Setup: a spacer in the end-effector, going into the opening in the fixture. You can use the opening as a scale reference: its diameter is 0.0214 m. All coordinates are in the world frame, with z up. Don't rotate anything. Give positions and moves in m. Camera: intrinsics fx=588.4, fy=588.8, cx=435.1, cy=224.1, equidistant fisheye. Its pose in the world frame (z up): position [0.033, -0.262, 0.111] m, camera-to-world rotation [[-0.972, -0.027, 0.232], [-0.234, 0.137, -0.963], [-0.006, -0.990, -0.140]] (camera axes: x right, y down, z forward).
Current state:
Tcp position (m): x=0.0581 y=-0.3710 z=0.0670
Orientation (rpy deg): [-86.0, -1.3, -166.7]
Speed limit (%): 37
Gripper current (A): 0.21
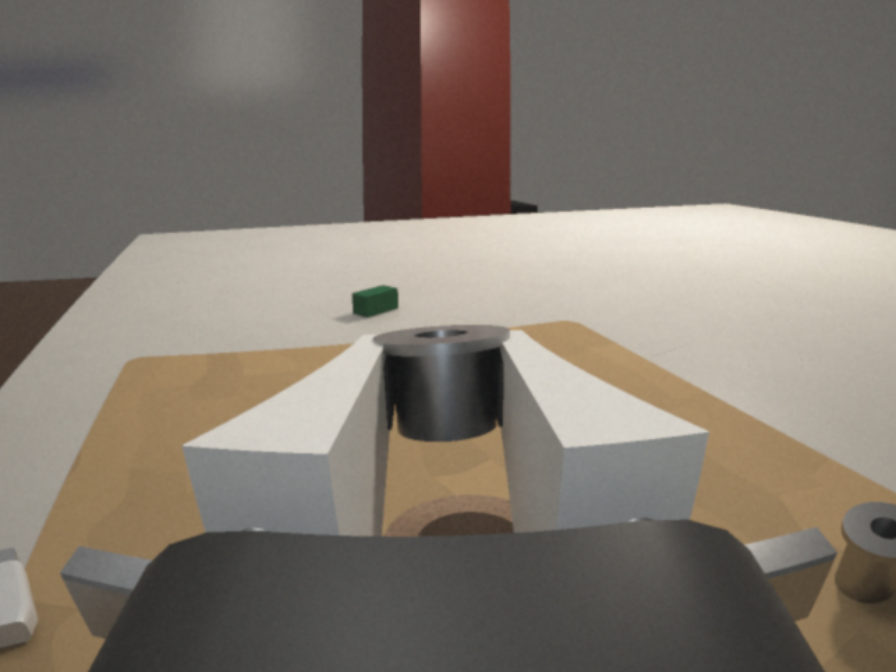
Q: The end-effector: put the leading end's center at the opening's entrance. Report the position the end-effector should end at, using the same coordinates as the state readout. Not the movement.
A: x=0.0513 y=-0.3620 z=0.0460
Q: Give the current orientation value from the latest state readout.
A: [-86.0, -1.3, -166.7]
